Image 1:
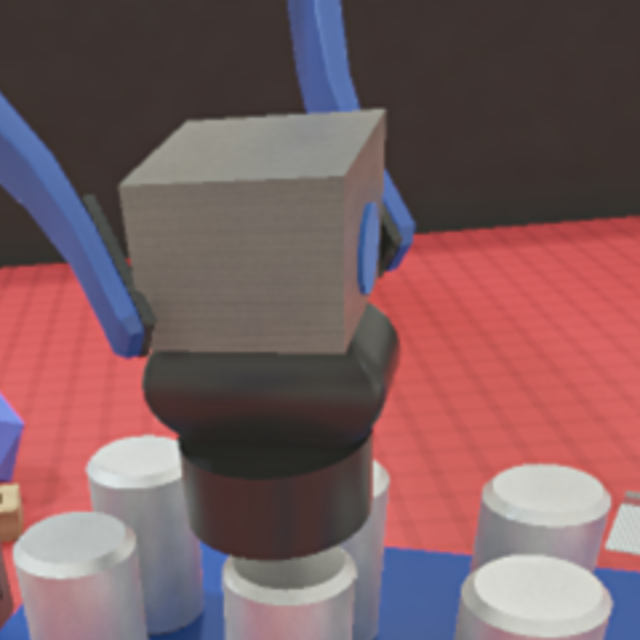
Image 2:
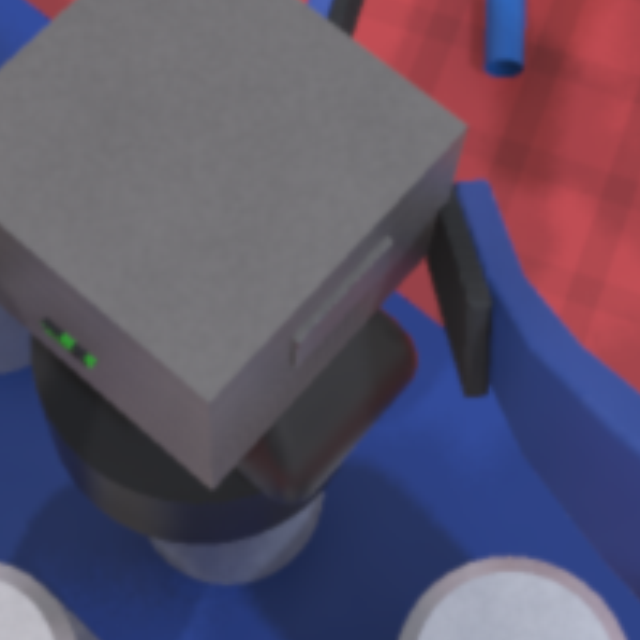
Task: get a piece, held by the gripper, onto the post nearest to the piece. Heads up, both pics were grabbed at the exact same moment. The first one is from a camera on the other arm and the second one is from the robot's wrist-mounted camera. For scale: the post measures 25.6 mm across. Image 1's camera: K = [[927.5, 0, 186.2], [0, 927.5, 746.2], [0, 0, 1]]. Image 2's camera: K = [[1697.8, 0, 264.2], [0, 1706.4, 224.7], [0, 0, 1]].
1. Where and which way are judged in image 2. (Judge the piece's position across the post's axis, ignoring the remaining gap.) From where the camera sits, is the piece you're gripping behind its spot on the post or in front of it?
In front
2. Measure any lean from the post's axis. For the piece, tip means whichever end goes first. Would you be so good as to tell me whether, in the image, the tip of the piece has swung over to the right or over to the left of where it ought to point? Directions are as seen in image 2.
It has swung 5° over to the left.
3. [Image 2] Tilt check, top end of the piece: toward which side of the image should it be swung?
Left
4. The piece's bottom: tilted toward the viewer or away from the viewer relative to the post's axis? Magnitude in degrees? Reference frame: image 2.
toward, 1 deg
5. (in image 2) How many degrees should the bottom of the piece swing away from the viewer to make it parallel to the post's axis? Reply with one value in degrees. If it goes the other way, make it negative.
1
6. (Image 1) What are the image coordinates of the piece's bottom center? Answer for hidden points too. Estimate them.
(278, 508)
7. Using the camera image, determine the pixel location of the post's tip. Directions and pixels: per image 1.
(288, 559)
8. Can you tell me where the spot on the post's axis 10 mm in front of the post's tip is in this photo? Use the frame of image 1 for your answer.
(288, 512)
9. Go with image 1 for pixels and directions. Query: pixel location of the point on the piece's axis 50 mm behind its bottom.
(260, 209)
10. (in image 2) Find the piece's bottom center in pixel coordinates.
(203, 390)
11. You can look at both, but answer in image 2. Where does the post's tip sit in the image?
(199, 406)
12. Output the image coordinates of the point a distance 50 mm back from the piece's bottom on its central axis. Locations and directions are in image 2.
(194, 184)
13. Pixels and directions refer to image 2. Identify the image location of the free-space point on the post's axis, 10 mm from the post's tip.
(190, 381)
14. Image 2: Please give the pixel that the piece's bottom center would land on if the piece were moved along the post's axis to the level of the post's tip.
(212, 416)
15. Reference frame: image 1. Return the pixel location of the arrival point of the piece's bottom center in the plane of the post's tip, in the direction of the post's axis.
(278, 558)
